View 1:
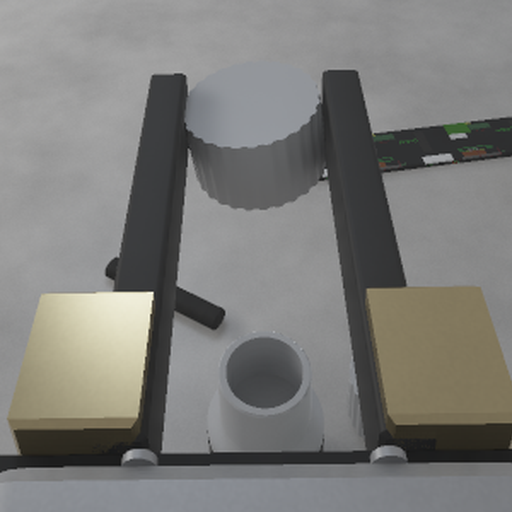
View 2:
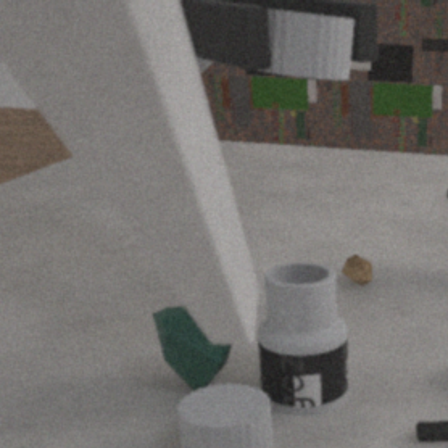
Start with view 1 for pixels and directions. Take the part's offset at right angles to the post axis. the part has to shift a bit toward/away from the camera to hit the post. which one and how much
toward, 7.1 mm
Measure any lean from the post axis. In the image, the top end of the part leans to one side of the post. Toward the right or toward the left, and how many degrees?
Toward the left, 7°
